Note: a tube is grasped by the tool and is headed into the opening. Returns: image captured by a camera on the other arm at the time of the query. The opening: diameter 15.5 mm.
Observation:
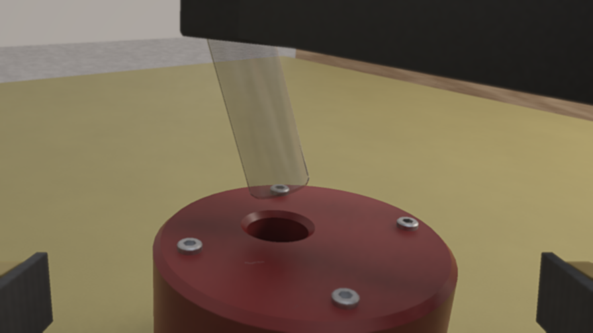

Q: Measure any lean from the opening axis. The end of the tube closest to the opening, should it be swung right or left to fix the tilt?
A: It should be swung left.
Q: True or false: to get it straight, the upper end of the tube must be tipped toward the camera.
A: True
